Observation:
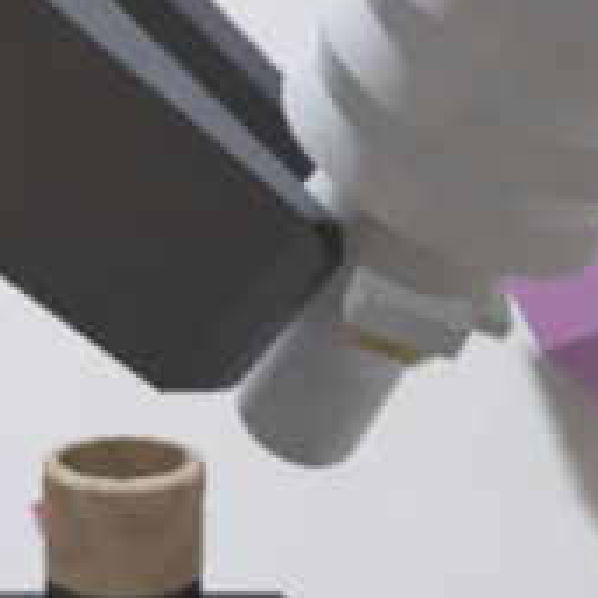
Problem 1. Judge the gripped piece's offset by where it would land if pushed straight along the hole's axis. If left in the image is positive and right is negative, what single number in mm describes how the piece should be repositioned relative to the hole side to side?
+12.1 mm
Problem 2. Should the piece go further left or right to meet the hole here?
left
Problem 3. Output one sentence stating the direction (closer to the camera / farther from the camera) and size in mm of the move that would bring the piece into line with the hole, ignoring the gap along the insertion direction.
Move it 4.0 mm farther from the camera.
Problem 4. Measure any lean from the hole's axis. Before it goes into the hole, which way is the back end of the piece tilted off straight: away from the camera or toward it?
The back end is tilted 28.1° toward the camera.
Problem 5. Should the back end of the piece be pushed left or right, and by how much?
Left, 19.2°
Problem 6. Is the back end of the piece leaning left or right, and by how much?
Right, 19.2°
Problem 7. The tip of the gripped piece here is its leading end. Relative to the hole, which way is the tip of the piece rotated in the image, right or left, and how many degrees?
Left, 19.2 degrees
